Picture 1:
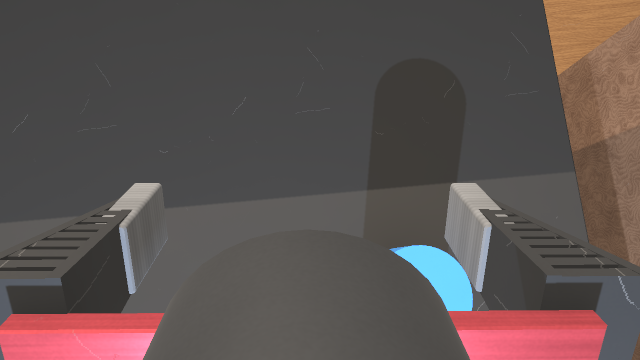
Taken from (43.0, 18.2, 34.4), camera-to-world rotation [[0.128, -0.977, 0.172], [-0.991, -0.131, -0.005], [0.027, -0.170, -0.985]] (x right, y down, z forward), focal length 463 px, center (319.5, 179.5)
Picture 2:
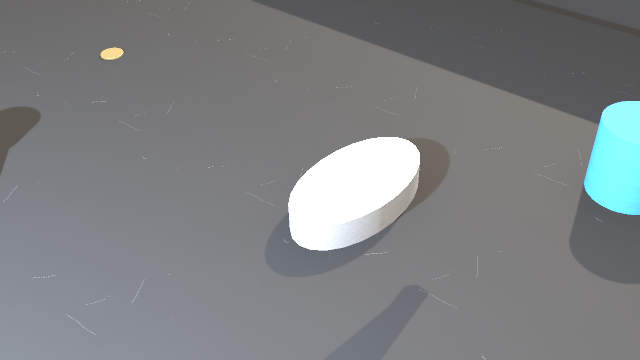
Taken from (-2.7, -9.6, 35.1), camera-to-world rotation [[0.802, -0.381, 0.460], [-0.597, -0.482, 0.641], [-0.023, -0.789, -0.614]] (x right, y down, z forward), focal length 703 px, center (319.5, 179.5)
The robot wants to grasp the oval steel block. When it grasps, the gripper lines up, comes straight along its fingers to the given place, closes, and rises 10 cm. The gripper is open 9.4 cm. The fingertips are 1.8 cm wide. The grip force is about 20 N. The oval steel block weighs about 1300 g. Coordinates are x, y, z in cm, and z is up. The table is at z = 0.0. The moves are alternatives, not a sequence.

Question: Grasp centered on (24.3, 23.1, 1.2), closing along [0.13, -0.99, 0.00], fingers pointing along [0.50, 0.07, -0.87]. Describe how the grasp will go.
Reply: It's held firmly, and lifts cleanly.

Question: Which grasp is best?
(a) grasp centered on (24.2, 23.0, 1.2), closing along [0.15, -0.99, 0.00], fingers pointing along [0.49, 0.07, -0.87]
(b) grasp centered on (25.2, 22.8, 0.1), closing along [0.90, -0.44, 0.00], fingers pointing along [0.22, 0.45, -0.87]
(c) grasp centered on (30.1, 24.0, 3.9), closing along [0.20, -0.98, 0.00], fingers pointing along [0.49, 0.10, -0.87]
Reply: (a)

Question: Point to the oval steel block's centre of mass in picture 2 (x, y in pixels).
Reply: (356, 190)

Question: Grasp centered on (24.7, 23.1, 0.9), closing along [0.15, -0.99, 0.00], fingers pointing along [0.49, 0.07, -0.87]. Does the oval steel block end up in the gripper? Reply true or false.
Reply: true

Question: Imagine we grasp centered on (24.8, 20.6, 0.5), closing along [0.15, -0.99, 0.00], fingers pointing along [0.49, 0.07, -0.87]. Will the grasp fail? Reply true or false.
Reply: true

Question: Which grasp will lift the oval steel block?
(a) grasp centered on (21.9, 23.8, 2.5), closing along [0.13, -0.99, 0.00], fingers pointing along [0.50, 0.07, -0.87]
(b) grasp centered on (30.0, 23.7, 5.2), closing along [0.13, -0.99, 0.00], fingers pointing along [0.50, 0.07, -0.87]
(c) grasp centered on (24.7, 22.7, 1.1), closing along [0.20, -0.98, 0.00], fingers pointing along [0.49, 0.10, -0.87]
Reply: (c)
